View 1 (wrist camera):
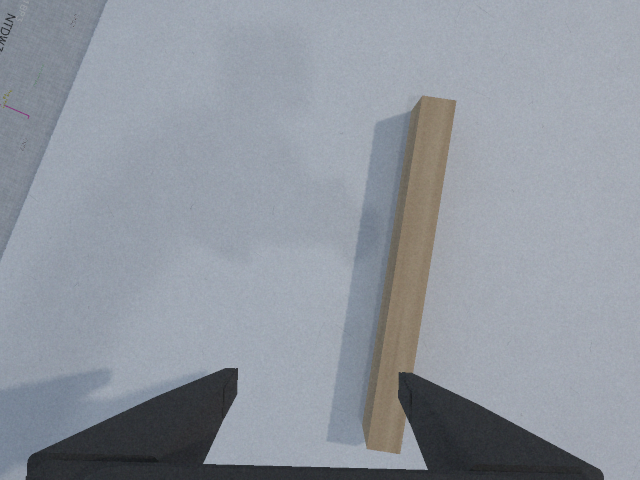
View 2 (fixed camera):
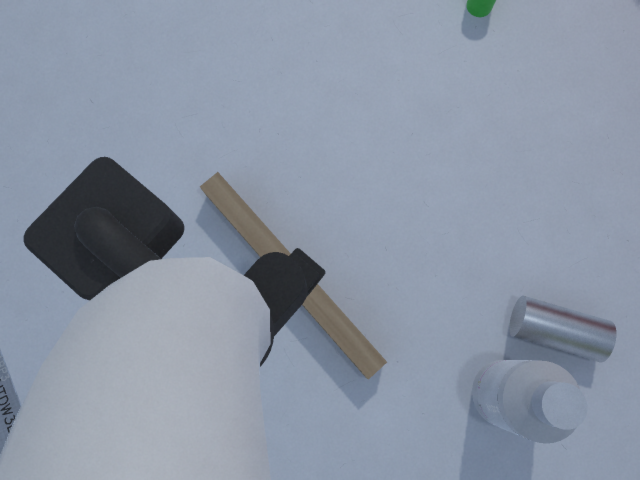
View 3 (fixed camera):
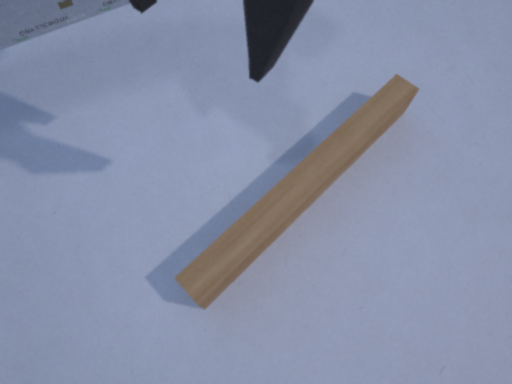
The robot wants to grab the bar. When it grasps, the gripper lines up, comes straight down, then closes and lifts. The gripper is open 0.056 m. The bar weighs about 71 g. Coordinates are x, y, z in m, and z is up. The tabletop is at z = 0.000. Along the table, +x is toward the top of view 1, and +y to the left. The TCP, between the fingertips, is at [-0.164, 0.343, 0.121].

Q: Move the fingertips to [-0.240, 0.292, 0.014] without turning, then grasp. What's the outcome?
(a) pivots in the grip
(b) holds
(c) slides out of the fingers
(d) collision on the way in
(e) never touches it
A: b
